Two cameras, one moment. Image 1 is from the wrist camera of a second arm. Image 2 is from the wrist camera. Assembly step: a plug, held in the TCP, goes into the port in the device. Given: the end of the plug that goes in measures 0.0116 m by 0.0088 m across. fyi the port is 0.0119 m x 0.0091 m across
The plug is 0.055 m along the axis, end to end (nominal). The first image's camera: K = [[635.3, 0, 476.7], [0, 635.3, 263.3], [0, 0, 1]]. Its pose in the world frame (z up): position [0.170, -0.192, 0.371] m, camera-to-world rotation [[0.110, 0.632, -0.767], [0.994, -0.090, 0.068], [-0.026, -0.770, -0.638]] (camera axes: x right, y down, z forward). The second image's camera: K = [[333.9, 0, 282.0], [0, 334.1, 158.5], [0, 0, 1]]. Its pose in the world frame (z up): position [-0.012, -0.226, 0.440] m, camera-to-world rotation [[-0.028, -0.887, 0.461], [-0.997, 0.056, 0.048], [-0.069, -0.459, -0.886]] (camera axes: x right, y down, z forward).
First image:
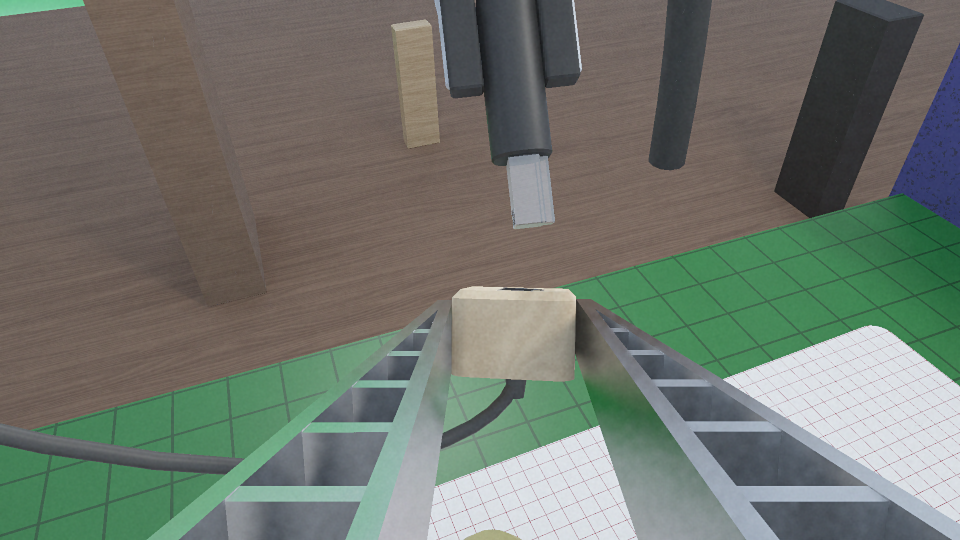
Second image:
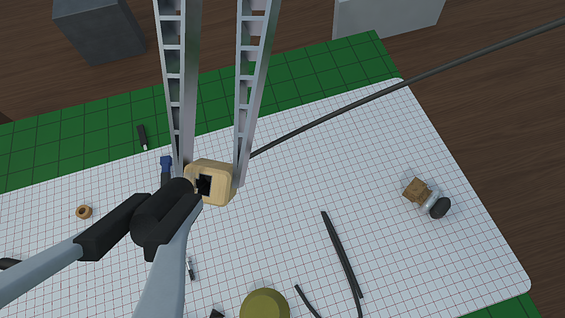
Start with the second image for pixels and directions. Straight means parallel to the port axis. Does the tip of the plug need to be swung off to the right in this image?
Yes.
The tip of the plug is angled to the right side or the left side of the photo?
It is angled to the left side.
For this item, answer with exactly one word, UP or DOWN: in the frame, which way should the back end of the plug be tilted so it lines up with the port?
UP
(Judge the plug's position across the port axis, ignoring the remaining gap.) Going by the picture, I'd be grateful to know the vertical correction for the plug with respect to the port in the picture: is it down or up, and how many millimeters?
Down, 5 mm
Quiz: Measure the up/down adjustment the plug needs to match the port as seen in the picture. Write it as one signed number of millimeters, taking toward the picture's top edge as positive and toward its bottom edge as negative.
-5 mm
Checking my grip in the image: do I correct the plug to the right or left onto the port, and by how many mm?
Right, 2 mm
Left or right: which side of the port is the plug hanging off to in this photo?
left
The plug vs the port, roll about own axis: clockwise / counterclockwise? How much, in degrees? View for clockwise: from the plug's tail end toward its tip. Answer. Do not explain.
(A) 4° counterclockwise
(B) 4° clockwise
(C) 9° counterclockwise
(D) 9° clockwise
C
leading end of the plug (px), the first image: (529, 226)
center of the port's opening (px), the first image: (517, 289)
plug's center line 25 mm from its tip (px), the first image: (516, 115)
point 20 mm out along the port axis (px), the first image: (519, 202)
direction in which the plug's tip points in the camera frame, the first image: [0.11, 0.99, -0.02]
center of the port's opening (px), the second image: (204, 185)
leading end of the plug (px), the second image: (189, 183)
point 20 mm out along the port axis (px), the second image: (189, 196)
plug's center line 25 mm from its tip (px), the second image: (173, 200)
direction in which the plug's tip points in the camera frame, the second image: [0.01, -0.23, 0.97]
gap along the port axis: 14 mm
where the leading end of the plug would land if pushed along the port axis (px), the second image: (200, 176)
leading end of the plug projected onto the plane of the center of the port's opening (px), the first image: (528, 290)
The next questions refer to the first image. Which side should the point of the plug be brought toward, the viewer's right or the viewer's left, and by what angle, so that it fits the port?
The viewer's left, 7°
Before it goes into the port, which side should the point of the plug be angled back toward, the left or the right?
It should be angled back toward the left.
